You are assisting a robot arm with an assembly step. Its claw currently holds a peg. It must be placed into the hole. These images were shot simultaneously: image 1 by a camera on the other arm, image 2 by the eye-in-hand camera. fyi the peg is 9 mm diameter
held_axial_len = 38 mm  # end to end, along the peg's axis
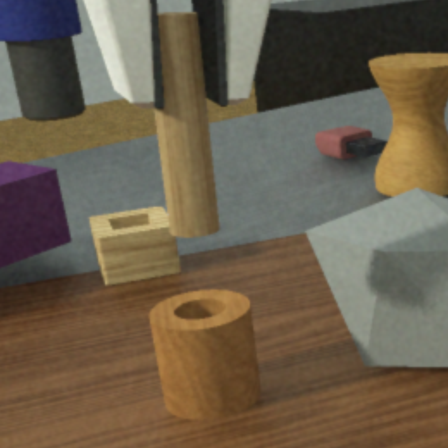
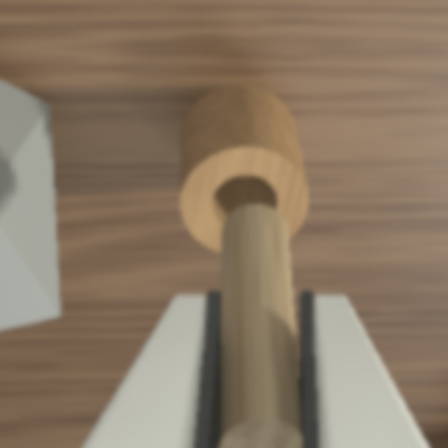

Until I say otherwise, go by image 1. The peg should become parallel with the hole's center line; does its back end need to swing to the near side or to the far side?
Near side
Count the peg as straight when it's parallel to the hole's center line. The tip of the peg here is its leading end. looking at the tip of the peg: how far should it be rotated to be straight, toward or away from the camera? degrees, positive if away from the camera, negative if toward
+3°
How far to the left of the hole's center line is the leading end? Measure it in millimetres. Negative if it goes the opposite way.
-1.3
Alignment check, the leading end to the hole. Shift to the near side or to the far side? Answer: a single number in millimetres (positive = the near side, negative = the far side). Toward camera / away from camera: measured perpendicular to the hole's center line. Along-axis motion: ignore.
-7.9
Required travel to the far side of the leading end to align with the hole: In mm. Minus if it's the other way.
7.9
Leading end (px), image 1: (195, 230)
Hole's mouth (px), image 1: (200, 308)
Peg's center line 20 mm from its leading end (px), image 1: (182, 120)
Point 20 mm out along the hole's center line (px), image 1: (185, 213)
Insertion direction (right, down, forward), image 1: [0.04, 0.90, 0.44]
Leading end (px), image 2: (254, 231)
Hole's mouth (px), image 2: (244, 202)
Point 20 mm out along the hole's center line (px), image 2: (252, 284)
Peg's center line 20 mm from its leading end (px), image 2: (258, 333)
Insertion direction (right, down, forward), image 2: [-0.08, -0.40, 0.91]
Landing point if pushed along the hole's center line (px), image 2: (246, 158)
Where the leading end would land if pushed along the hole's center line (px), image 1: (209, 323)
